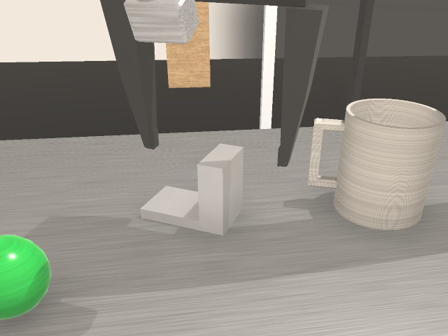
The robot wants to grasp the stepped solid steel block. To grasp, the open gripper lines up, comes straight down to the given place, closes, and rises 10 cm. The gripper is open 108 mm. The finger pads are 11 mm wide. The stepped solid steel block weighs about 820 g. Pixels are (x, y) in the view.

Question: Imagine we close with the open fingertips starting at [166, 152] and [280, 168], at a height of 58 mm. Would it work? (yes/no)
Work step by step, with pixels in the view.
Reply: Way in: clear.
The fingers overlap it by 8 mm from their tips.
Width at the pads: 23 mm
Once gripped, the pads press on it head-on.
Weight: about 820 g
Center of mass: [209, 194], 14 mm horizontally from the middle of where it's gripped
The pads can hold that.
Answer: yes
